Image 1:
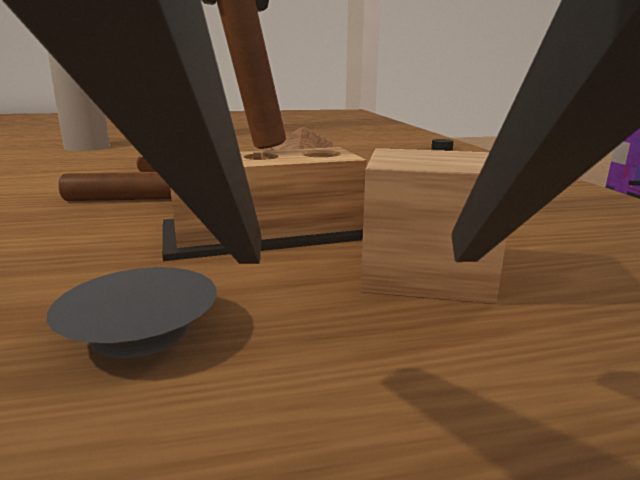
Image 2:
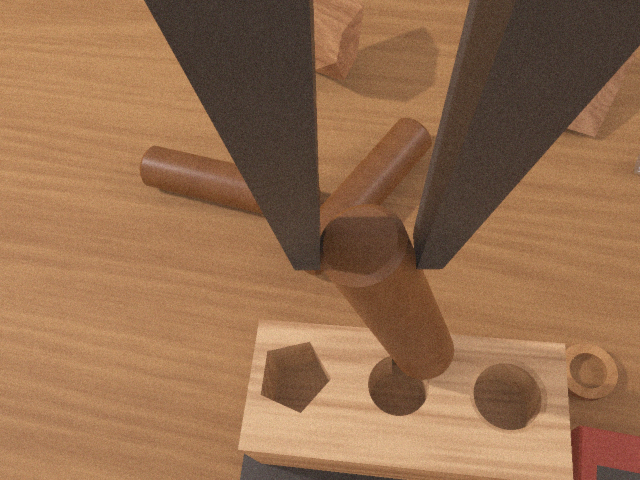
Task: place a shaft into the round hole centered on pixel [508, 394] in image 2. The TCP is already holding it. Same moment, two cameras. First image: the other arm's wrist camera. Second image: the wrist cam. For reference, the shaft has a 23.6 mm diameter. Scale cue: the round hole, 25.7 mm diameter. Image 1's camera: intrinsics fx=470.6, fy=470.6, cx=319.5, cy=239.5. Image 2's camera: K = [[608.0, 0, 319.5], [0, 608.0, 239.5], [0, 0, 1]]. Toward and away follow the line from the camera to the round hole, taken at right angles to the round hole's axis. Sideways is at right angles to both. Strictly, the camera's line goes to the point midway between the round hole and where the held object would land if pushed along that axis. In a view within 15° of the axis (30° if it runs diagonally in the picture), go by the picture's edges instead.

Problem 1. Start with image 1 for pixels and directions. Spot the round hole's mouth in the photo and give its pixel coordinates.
(320, 153)
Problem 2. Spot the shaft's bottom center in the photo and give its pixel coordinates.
(270, 144)
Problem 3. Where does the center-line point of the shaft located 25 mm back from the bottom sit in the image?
(262, 108)
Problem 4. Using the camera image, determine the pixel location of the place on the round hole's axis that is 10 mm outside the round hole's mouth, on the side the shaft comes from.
(320, 139)
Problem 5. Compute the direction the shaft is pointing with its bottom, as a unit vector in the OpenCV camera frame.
[0.19, 0.89, 0.41]
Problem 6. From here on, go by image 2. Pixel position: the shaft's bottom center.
(424, 351)
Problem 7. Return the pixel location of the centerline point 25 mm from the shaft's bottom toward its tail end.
(413, 331)
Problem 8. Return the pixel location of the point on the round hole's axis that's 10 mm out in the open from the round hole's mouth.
(512, 389)
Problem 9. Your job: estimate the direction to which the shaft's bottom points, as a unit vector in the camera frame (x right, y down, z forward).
[0.31, 0.43, 0.85]
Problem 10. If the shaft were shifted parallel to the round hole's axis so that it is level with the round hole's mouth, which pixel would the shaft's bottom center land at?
(423, 355)
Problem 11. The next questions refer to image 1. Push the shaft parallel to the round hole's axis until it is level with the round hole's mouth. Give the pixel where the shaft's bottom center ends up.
(270, 152)
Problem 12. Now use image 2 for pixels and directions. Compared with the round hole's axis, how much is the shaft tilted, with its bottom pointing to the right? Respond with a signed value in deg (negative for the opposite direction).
11.0
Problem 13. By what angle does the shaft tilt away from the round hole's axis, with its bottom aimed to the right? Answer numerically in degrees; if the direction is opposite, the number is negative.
11.0
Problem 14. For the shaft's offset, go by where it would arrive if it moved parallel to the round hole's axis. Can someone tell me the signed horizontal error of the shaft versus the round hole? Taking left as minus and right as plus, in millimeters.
-35.1 mm
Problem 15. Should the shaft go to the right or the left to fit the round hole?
It should go to the right.
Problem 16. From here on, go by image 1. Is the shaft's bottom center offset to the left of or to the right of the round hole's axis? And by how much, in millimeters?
left, 34.9 mm
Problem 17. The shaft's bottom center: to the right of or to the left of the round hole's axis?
left
